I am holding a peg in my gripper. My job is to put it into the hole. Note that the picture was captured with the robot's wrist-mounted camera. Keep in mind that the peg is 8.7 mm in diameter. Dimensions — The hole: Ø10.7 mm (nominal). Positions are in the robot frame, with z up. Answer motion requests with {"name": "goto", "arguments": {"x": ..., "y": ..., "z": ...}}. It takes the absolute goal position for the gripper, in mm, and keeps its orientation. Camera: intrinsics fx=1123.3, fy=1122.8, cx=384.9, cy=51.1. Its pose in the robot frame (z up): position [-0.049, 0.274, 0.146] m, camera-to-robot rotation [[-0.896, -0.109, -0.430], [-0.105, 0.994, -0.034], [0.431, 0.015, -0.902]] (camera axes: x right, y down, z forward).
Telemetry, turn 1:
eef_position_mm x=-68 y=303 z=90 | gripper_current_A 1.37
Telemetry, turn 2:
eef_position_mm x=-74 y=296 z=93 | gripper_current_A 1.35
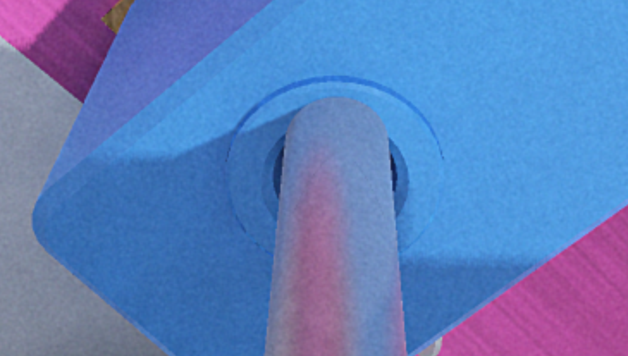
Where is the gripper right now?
x=-74 y=296 z=93

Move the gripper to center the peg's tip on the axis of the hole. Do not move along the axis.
{"name": "goto", "arguments": {"x": -75, "y": 300, "z": 92}}

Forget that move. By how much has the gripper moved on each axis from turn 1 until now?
x=-6 y=-7 z=3
